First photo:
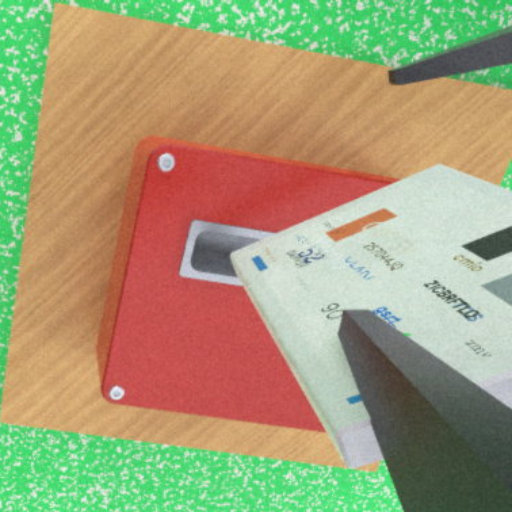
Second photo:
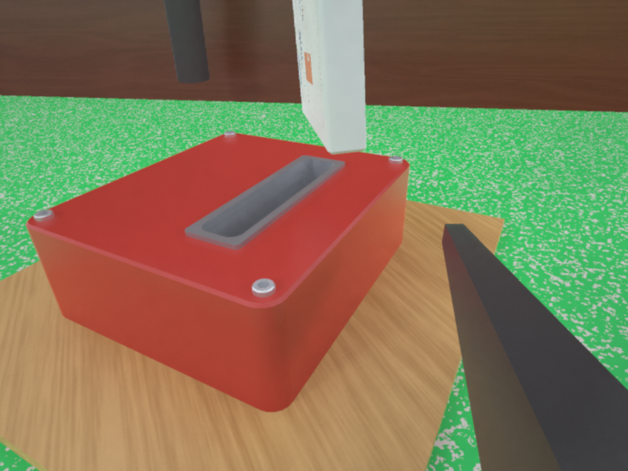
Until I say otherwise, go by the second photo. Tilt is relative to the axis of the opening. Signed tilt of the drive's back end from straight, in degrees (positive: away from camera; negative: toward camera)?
+4.6°
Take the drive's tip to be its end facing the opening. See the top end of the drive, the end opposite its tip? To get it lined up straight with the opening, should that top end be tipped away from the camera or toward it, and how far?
Toward the camera, 4.6 degrees.
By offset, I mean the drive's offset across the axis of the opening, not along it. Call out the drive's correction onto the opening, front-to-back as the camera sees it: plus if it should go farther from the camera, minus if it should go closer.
+9 mm
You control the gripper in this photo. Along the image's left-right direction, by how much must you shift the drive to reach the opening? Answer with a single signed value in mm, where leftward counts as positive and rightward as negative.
+16 mm
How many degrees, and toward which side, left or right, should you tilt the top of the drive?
3.4 degrees, right
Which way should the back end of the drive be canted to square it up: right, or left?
It should be canted right.
